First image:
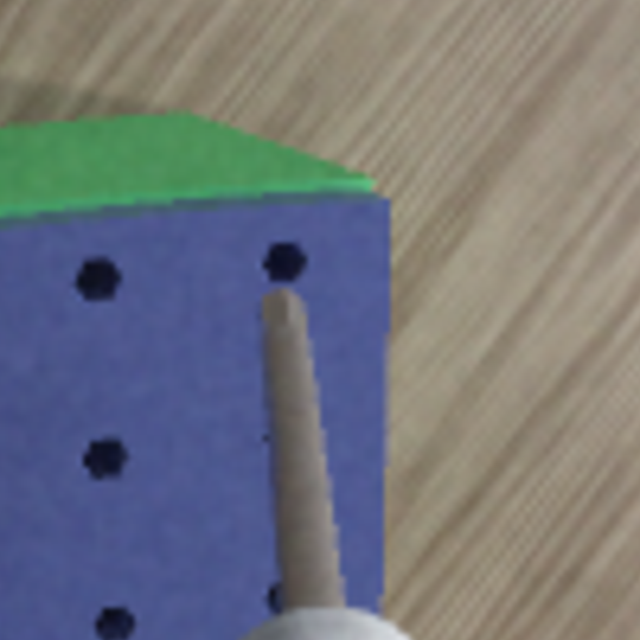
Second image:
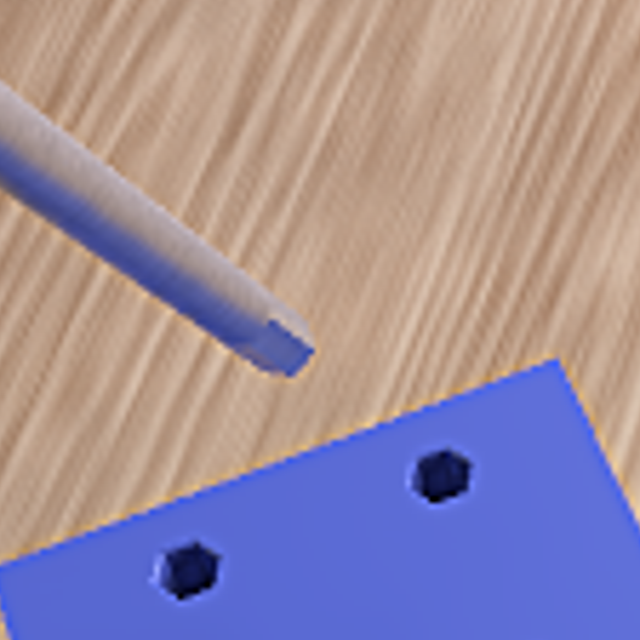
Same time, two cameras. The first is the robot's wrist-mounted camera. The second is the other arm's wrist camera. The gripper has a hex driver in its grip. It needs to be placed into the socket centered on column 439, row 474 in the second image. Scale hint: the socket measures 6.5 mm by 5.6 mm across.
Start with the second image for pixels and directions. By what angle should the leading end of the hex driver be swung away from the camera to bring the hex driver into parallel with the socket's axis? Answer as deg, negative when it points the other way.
-15
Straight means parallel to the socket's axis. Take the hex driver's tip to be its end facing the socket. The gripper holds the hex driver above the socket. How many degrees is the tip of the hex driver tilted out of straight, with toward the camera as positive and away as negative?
-15°
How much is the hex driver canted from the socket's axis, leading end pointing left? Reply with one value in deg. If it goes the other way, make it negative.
-15
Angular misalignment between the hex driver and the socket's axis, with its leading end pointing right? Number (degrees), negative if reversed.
15
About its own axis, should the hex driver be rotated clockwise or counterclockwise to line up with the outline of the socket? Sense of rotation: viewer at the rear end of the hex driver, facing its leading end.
clockwise
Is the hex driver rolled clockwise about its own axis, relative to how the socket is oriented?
no
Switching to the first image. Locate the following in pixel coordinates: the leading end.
[280, 306]
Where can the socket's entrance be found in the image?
[284, 263]
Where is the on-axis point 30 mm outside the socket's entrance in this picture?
[368, 310]
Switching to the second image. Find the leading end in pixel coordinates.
[286, 347]
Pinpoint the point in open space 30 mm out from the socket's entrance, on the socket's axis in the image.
[383, 281]
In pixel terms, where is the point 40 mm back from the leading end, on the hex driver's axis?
[57, 178]
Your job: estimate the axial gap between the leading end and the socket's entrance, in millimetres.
25.8 mm
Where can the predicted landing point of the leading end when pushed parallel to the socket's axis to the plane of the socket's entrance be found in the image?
[345, 507]
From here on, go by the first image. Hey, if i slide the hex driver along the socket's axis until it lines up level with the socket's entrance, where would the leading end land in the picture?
[215, 266]
